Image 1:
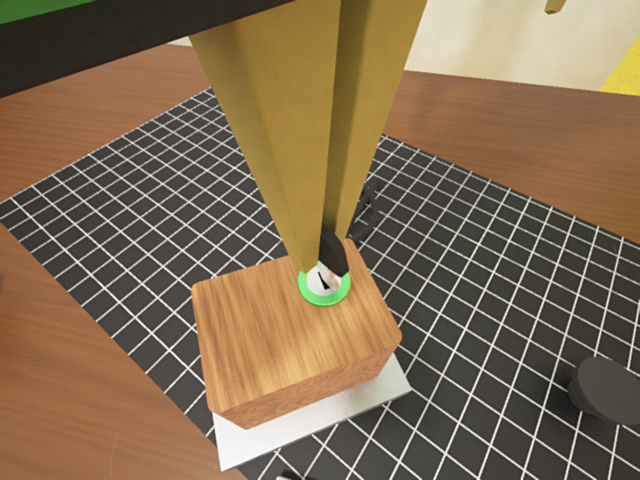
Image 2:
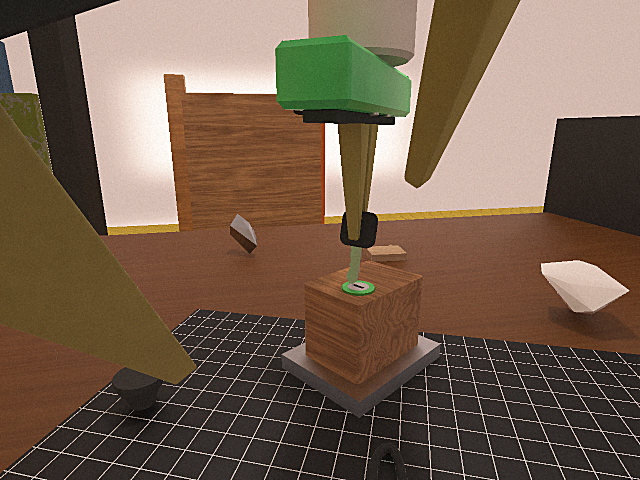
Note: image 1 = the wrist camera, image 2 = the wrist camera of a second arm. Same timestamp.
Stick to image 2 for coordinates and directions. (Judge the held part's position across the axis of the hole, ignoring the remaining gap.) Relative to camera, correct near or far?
Near

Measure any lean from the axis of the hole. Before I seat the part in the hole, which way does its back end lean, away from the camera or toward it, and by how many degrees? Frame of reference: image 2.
Away from the camera, by 10 degrees.

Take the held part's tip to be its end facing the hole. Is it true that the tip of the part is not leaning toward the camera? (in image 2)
No

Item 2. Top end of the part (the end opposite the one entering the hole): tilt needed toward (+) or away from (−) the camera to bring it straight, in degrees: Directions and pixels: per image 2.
10°

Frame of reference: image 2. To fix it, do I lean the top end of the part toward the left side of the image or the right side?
Left side

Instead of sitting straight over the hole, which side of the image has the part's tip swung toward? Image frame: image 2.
Left

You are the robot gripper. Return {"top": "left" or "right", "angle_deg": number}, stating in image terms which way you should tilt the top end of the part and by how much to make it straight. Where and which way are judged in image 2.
{"top": "left", "angle_deg": 6}

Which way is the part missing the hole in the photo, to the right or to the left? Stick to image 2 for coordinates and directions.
It's missing it to the left.

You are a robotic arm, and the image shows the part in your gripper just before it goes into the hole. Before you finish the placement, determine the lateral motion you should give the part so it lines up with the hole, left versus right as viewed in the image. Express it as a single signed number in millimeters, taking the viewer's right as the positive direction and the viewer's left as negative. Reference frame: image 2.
+4.8 mm
